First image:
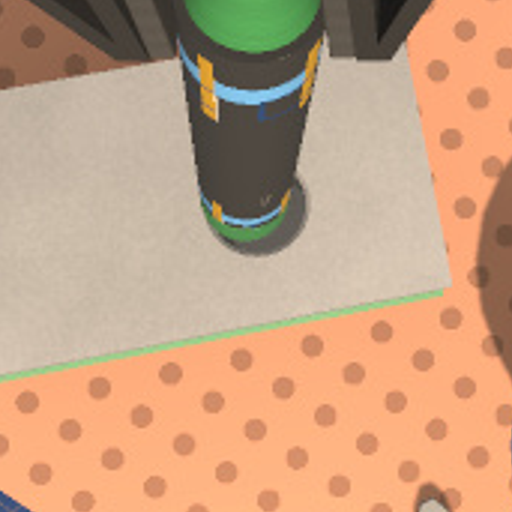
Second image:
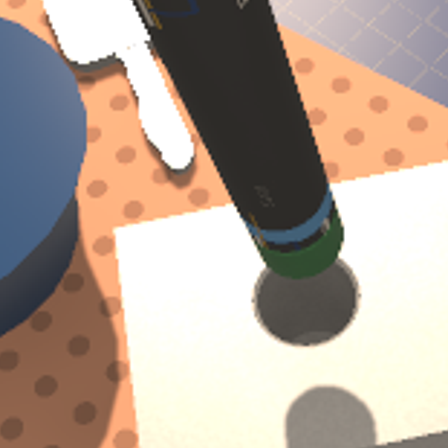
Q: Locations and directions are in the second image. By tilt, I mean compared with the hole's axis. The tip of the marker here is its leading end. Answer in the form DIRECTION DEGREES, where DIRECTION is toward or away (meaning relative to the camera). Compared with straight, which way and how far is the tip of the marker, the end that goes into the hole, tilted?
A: away 5
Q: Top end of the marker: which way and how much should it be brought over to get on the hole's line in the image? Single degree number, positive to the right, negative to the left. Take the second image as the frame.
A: 6°
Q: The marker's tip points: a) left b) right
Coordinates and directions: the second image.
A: b
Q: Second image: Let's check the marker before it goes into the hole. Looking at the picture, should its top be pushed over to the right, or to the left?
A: Right
